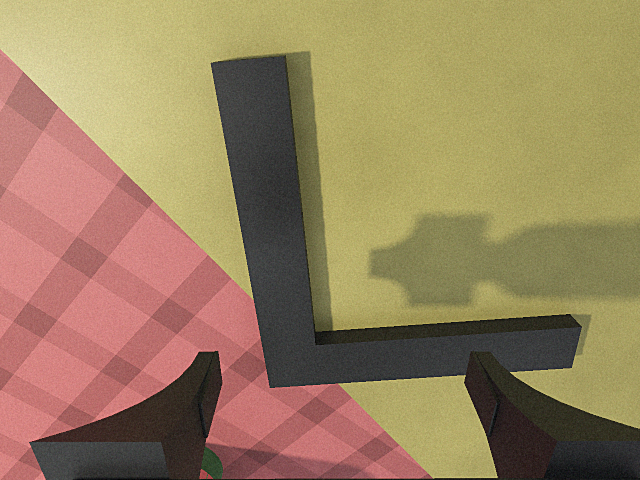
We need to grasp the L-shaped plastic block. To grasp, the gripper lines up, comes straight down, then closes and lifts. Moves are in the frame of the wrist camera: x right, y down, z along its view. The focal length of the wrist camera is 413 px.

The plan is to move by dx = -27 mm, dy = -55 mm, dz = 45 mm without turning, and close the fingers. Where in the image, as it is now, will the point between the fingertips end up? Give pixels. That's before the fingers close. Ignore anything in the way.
(278, 215)

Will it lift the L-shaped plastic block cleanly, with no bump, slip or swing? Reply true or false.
true
